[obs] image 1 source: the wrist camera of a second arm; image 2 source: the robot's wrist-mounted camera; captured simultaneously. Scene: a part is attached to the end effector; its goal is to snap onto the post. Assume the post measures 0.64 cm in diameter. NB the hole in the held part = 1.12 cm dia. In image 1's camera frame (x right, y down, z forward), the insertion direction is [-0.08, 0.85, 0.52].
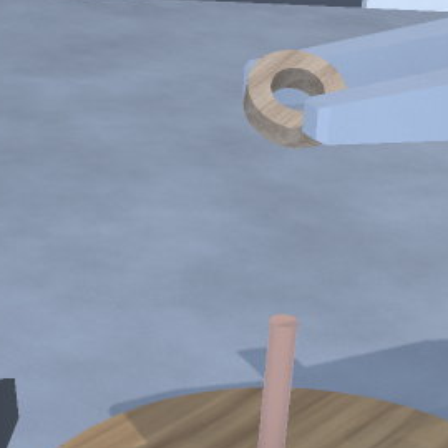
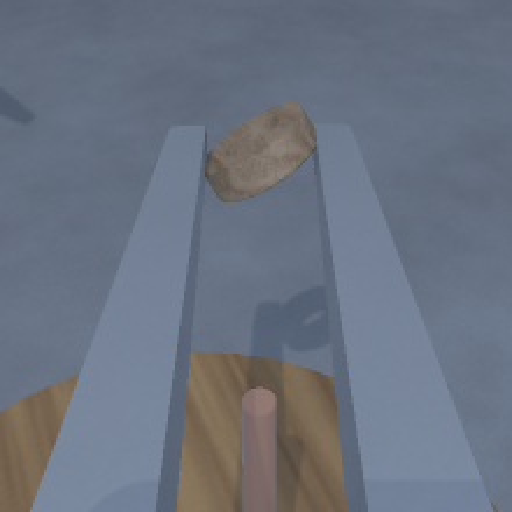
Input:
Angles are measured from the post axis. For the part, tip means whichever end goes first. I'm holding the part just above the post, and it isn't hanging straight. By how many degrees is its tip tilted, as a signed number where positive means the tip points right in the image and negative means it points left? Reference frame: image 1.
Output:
-7.0°
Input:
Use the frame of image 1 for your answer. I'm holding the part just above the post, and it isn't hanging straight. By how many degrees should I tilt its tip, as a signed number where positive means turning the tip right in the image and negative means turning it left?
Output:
7.0°
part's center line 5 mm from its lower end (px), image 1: (296, 92)
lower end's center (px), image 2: (269, 165)
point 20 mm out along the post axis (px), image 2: (258, 311)
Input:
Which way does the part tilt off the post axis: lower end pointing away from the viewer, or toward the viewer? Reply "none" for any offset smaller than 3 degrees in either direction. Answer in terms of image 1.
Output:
away
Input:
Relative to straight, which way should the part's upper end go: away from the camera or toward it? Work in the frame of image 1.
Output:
Its upper end should go away from the camera.
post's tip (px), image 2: (259, 401)
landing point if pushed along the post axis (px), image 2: (269, 392)
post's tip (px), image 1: (284, 320)
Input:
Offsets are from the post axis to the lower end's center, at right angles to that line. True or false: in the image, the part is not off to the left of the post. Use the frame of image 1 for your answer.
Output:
False
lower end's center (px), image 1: (292, 109)
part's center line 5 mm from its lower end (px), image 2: (254, 141)
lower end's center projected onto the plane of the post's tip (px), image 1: (272, 318)
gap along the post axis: 49 mm
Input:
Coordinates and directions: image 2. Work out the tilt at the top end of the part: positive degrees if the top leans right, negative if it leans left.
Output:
-30.3°
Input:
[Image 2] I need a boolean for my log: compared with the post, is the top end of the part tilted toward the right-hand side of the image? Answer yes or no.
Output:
no
